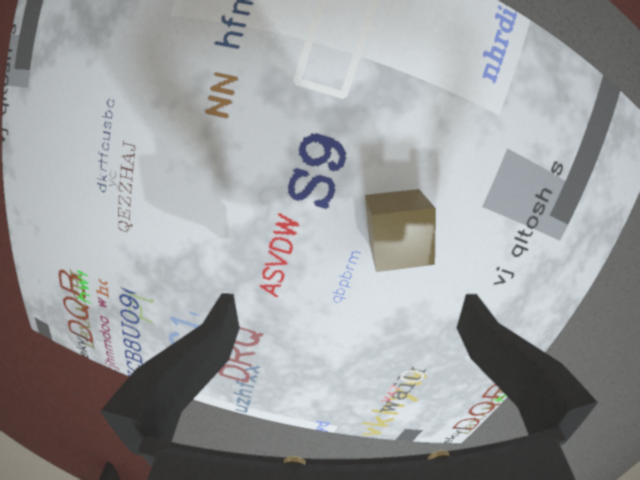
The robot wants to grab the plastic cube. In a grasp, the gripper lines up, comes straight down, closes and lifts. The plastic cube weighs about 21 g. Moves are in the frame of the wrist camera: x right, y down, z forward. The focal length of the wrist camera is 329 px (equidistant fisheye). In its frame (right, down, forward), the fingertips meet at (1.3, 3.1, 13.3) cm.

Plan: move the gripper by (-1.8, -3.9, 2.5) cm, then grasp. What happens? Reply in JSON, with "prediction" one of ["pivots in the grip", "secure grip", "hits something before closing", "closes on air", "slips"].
{"prediction": "hits something before closing"}
